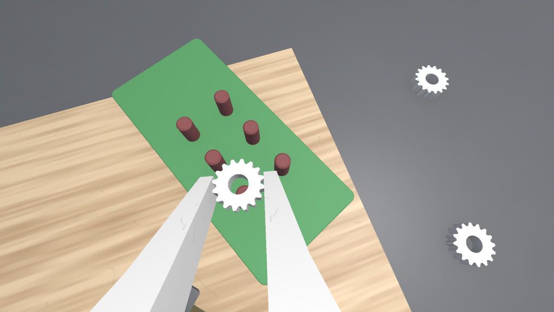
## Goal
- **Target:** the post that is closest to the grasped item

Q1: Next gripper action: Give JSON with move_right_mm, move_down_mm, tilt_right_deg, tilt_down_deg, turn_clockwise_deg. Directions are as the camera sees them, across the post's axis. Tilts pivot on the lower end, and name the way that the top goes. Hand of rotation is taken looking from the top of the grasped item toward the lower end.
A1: {"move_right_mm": 0.8, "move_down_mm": 1.2, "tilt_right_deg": 0, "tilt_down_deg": 0, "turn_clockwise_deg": 0}
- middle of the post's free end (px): [244, 193]
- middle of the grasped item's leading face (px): [240, 187]
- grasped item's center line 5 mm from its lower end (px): [239, 185]
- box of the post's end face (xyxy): [237, 186, 251, 200]
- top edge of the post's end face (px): [244, 186]
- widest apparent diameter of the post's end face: 14 px
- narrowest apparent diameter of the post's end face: 13 px
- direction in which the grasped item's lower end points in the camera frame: [-0.01, 0.32, 0.95]
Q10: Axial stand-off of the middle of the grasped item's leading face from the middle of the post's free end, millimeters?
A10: Hard to tell from nearly end-on: about 6 to 21 mm. A side view would settle it.
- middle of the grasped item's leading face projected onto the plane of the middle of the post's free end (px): [242, 191]
